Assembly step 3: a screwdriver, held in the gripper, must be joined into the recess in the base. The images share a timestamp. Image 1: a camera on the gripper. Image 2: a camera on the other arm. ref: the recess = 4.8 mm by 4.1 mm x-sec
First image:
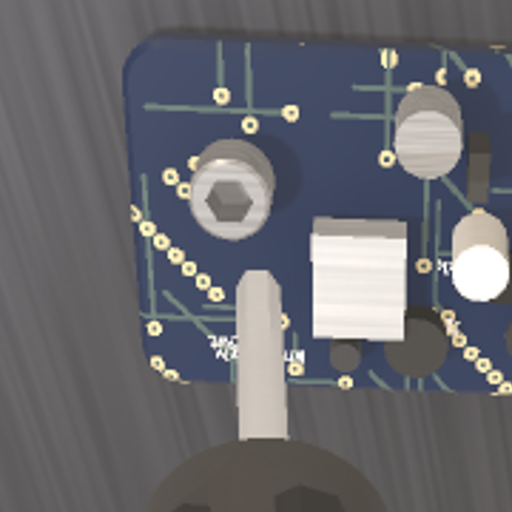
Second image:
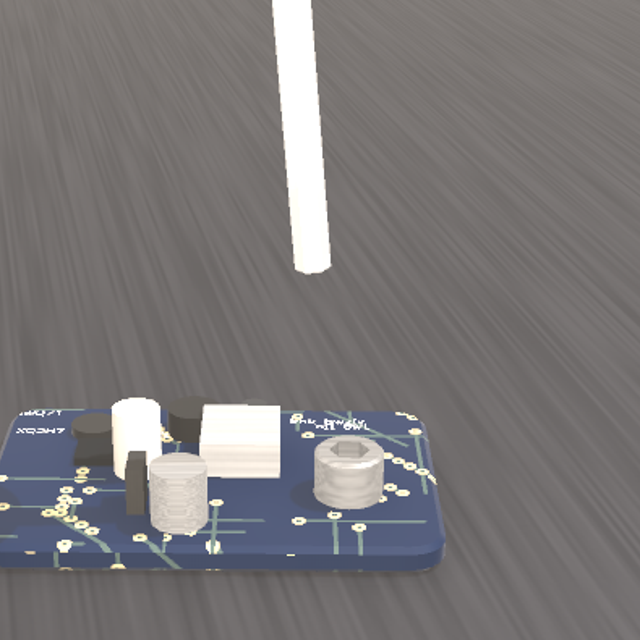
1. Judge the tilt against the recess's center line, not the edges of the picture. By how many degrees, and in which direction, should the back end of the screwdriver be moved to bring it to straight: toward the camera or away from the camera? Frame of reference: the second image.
4°, toward the camera

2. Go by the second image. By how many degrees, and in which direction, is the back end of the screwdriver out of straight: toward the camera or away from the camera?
4°, away from the camera

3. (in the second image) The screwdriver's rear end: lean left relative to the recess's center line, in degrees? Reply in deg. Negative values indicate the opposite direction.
6

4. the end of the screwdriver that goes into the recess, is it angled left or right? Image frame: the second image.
right

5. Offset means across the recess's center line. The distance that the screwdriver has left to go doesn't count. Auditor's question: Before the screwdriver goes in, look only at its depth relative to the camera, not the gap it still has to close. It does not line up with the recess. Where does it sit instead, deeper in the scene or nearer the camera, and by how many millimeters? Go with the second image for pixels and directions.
Nearer the camera, 1.8 mm

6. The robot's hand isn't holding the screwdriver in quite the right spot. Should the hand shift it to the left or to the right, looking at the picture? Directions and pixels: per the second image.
It should shift it to the right.
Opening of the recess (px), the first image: (229,201)
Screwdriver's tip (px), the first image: (257,286)
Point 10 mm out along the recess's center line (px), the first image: (219,243)
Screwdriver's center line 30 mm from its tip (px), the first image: (265,481)
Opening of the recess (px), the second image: (349,449)
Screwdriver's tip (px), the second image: (313,269)
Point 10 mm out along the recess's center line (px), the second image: (352,370)
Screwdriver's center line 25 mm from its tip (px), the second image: (294,33)
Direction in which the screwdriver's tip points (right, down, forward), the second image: [0.08, 0.92, 0.38]
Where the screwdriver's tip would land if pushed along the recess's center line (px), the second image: (309,455)
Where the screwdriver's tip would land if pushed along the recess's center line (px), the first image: (276,187)

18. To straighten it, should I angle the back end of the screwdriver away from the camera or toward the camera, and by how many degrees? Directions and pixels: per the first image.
Toward the camera, 3 degrees

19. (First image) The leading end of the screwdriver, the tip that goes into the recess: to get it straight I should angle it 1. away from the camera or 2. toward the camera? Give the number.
1
